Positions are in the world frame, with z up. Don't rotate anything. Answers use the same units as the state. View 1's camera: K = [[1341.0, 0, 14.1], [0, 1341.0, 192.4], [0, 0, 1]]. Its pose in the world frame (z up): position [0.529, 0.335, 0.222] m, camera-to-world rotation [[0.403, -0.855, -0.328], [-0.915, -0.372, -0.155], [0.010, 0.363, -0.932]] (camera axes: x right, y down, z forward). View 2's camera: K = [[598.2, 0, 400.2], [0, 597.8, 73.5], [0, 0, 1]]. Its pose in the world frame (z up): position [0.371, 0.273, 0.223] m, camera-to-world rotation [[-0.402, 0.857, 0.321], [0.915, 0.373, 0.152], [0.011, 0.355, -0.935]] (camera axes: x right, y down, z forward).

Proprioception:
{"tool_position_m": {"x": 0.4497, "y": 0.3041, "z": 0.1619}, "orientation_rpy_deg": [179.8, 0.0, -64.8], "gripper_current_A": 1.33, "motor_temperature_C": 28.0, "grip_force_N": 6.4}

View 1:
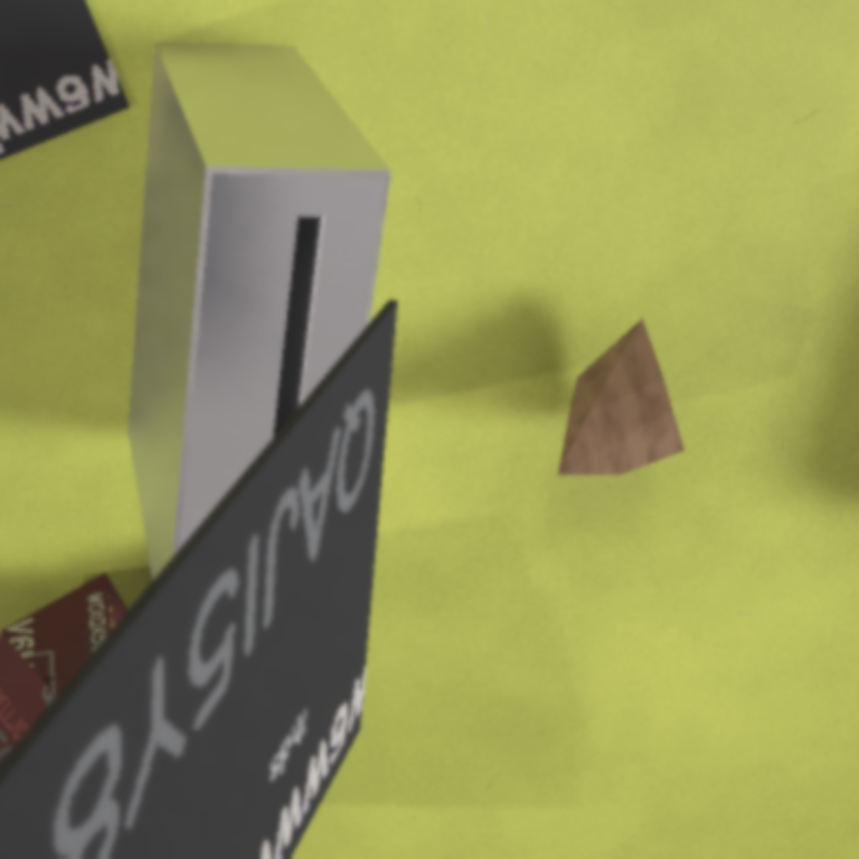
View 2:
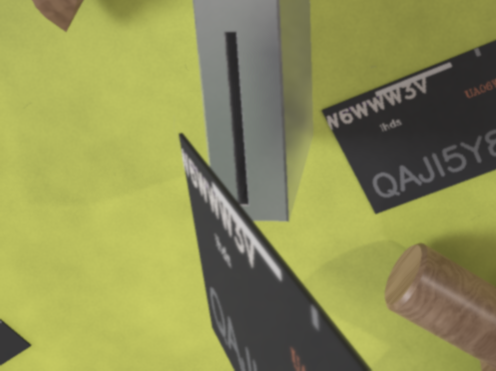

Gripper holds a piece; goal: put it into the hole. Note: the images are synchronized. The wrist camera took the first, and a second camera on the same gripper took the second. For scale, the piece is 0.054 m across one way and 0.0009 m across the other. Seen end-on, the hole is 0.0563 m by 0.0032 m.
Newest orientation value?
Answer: [179.8, 0.0, -64.8]

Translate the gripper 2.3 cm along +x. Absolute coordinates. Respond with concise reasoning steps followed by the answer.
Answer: Now at {"x": 0.4497, "y": 0.3041, "z": 0.1619}
Move by {"x": 0.0230, "y": 0.0000, "z": 0.0000}
x: 0.4497 + 0.0230 = 0.4727
y: 0.3041 + 0.0000 = 0.3041
z: 0.1619 + 0.0000 = 0.1619
Answer: {"x": 0.4727, "y": 0.3041, "z": 0.1619}

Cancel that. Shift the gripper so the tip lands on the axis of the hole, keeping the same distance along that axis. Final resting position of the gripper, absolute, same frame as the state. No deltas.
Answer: {"x": 0.4408, "y": 0.3004, "z": 0.1619}
